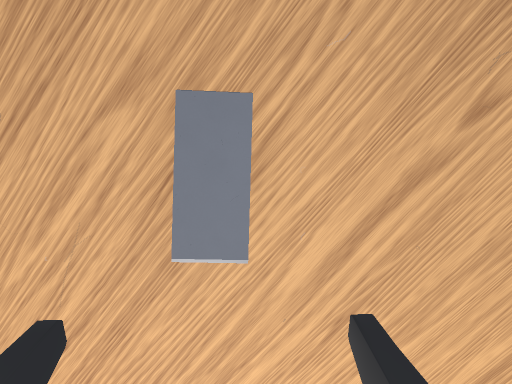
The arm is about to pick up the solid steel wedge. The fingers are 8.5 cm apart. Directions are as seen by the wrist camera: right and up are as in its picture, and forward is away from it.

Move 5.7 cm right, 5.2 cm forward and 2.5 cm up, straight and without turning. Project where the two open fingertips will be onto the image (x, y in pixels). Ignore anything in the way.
[256, 228] and [445, 226]

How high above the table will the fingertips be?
5.9 cm

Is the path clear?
Yes

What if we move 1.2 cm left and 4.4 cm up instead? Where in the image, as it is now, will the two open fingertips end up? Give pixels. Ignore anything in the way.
[24, 181] and [309, 180]

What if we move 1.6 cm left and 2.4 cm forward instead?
[57, 305] and [290, 301]

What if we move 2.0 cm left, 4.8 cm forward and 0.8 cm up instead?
[77, 269] and [275, 266]
